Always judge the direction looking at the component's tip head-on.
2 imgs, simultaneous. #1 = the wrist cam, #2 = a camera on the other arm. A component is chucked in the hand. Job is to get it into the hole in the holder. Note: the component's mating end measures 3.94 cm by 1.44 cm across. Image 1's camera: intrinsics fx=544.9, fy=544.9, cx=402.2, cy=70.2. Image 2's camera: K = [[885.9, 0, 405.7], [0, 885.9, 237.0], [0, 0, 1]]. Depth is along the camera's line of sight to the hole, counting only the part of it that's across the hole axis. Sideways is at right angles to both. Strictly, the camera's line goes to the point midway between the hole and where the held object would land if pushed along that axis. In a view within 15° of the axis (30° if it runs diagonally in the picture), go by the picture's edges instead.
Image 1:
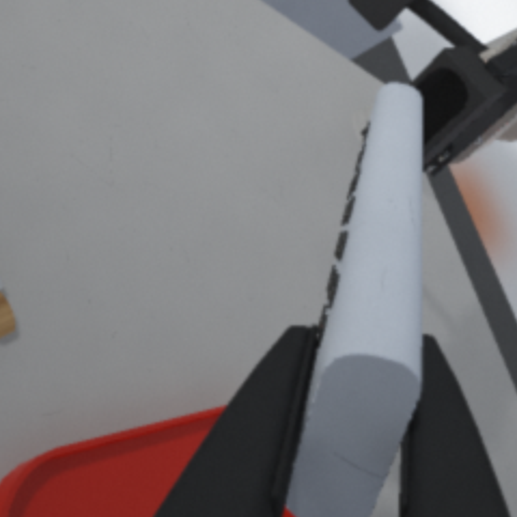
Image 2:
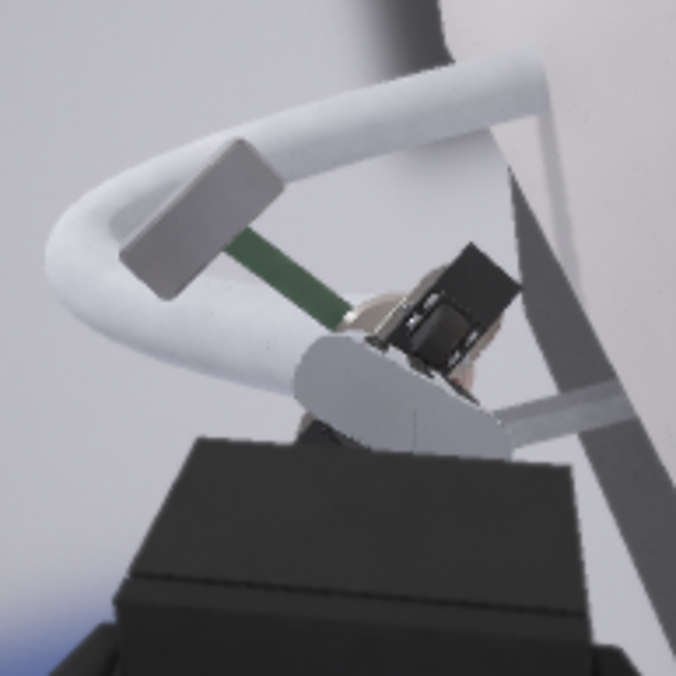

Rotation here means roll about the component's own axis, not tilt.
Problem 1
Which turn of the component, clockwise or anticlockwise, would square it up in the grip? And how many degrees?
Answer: 12° clockwise

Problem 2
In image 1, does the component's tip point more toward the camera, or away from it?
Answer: Away
